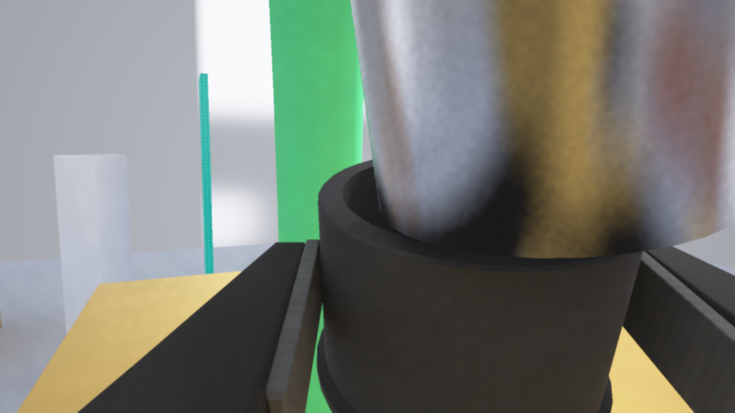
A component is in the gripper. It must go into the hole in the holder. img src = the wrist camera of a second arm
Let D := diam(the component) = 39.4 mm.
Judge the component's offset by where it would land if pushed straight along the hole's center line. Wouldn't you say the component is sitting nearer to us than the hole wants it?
Yes

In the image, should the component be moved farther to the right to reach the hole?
No

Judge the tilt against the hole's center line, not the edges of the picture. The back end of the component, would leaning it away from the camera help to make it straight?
No

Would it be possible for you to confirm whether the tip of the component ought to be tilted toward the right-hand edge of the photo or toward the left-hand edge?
It ought to be tilted toward the left-hand edge.

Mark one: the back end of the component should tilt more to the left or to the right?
right

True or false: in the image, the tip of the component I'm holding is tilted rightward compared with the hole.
True
